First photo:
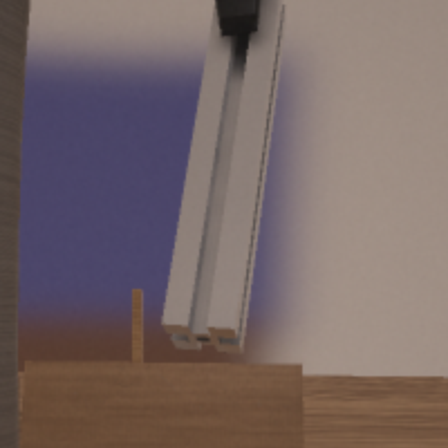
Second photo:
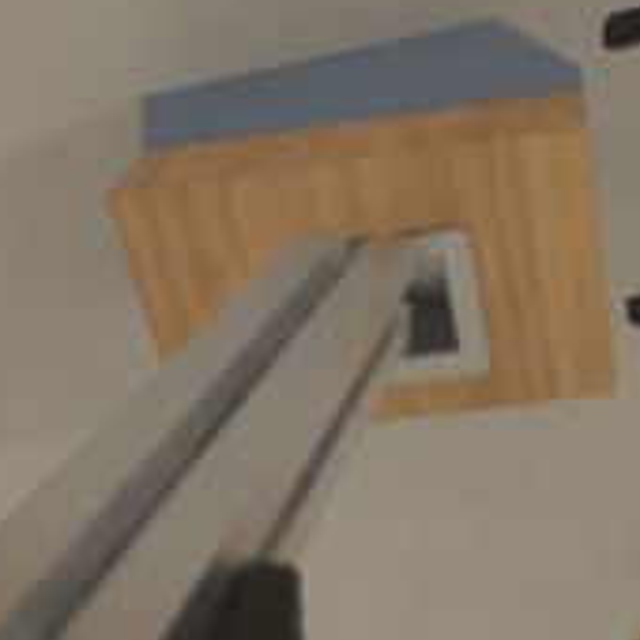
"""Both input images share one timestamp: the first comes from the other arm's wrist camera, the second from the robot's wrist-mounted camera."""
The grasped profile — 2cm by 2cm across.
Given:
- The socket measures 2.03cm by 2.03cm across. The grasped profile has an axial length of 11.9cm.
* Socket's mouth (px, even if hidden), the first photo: (152, 388)
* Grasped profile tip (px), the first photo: (203, 339)
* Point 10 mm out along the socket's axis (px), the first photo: (152, 353)
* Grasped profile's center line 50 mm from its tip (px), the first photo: (226, 183)
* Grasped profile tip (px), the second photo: (358, 283)
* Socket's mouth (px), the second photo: (399, 312)
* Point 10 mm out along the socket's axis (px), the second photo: (394, 336)
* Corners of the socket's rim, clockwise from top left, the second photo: (339, 273), (440, 260), (458, 350), (360, 362)
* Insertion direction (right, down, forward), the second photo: [0.03, -0.48, 0.88]
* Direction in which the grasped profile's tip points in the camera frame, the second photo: [0.11, -0.36, 0.93]
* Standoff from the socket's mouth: 15.0 mm
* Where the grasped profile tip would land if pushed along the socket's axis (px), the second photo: (368, 250)
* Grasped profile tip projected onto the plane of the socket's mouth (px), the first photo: (203, 391)
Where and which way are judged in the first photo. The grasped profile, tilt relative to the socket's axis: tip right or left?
Left
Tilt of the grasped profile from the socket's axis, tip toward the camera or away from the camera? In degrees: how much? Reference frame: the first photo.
Toward, 4°
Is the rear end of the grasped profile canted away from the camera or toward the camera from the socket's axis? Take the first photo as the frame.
Away
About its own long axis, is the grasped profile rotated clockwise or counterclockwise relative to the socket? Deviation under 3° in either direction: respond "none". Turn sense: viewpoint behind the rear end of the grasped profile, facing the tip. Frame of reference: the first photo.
Clockwise
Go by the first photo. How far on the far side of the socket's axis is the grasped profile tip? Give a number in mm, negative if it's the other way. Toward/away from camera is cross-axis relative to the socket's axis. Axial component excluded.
3.8
